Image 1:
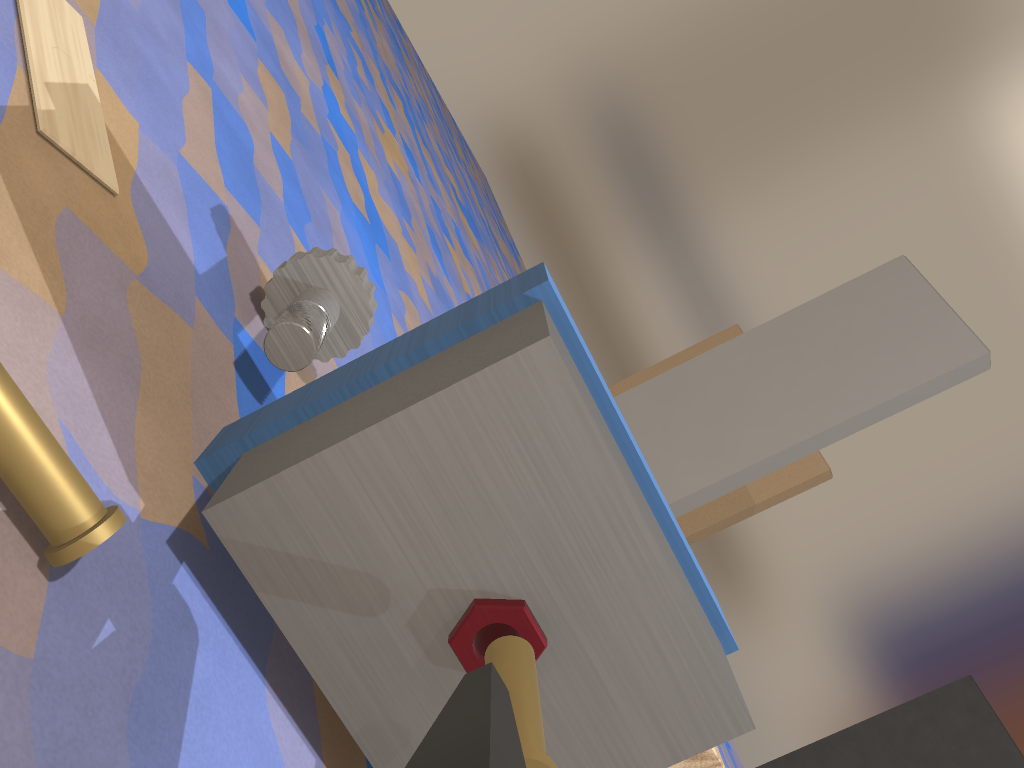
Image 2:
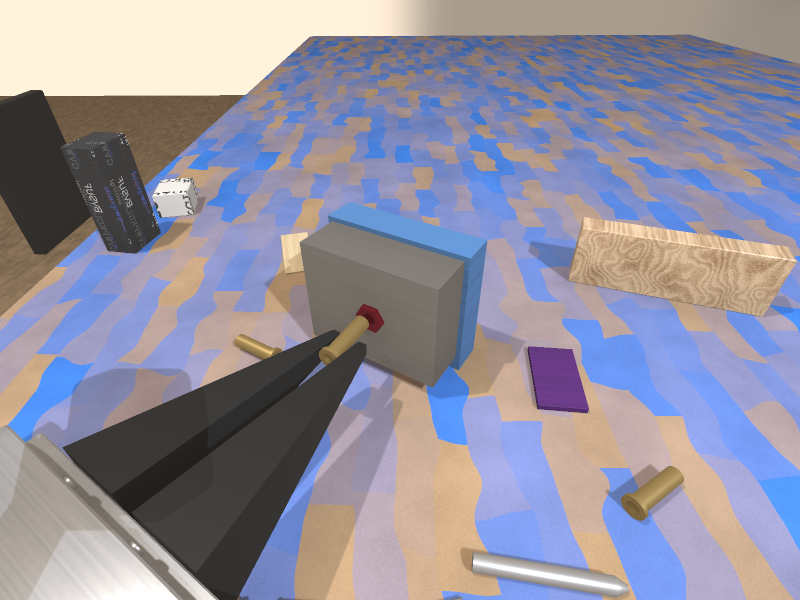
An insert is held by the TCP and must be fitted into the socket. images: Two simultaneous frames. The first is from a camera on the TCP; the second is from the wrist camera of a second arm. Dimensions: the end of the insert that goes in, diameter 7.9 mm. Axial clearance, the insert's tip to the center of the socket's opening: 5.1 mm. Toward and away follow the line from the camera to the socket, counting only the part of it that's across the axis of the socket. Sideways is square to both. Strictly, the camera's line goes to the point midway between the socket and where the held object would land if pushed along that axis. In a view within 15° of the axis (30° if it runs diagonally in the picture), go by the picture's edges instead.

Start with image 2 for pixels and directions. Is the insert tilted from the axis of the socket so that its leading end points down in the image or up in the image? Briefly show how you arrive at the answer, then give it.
Leading end at (362, 322)
20 mm back along its center line: (339, 347)
If it were straight, that would be at (336, 346)
The difference has a component of 2.4 px down in the image
At about 2.18 px/mm, that's 2.4 / 2.18 = 1.1 mm
Its rear end leans asin(1.1 / 20) = 3° that way, so its leading end points up in the image
Final answer: Up

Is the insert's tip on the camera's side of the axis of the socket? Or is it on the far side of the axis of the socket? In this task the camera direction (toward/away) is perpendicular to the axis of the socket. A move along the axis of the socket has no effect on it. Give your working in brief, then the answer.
Image 2: leading end at (362, 322), socket at (368, 320)
Image 1: leading end at (509, 656), socket at (497, 645)
Let g be the gap along the axis, d the offset away from image 2's camera, and s the offset downward in image 2
s ≈ -1.4 mm
In image 2 it looks 3.0 mm out along the axis: 0.79 g + 0.62 d = 3.0
In image 1 it looks 1.9 mm across the axis (right is positive): -0.99 d - 0.15 s = 1.9
Solving: g = 5.1 mm, d = -1.7 mm
Final answer: Camera's side

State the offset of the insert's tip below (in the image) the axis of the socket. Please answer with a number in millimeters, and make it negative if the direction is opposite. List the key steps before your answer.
Leading end at (362, 322), socket at (368, 320)
Gap along the axis ≈ 5.1 mm
Pushed straight in, it lands at (368, 316)
Its miss has a component of 2.7 px up in the image
Scale that way ≈ 2.01 px/mm
Offset = 2.7 / 2.01 = 1.3 mm
Final answer: -1.3

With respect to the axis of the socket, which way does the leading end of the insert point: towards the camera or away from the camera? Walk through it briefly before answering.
If it were straight, the insert would be seen about 53° from end-on
It's seen about 50° from end-on
Its rear end leans 53 - 50 = 3° towards the camera, so its leading end points away from the camera
Final answer: Away
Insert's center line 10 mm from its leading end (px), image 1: (512, 698)
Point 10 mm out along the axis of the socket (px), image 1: (497, 681)
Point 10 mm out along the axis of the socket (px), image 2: (356, 331)
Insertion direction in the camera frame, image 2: [0.52, -0.52, 0.68]
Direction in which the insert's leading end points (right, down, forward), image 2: [0.46, -0.54, 0.71]
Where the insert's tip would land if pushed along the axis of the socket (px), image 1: (509, 639)

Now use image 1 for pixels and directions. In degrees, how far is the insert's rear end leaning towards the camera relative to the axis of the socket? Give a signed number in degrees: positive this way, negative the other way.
-4

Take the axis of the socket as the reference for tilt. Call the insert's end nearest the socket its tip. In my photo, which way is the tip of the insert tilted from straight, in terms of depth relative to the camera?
Toward the camera
